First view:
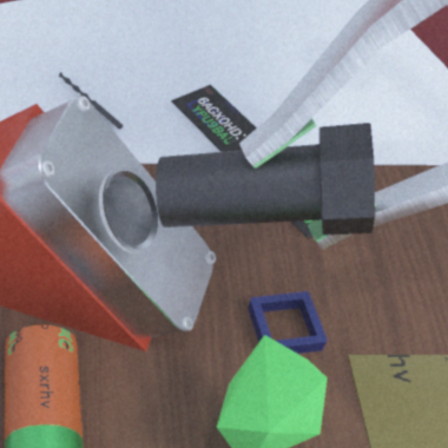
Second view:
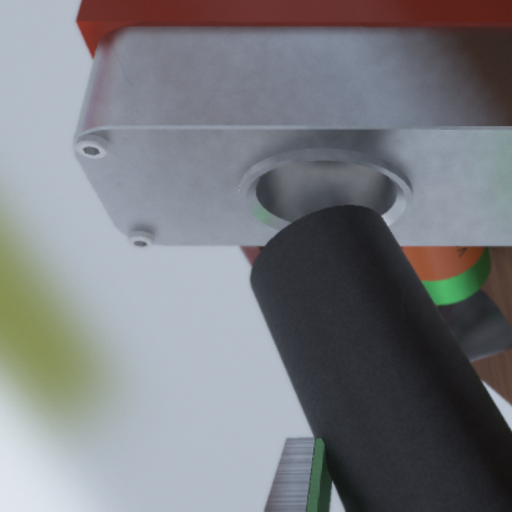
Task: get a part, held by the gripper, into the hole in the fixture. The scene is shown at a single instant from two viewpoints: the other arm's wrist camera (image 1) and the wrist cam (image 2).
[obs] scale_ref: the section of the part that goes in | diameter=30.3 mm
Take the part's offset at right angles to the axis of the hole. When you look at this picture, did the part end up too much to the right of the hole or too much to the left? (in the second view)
left
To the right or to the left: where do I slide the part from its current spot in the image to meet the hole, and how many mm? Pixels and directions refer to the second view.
To the right, 0.7 mm
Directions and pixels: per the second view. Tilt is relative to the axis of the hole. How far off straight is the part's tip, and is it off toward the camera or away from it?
12.8°, away from the camera
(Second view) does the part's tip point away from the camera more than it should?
yes
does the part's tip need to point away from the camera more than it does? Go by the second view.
no
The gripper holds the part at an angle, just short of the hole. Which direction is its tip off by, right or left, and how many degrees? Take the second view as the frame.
Left, 23.9 degrees
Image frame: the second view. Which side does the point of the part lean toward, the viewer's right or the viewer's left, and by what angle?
The viewer's left, 23.9°
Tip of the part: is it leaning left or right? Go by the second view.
Left.
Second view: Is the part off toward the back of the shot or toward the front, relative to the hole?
Toward the front
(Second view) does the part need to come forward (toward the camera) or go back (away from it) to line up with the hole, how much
back, 4.9 mm
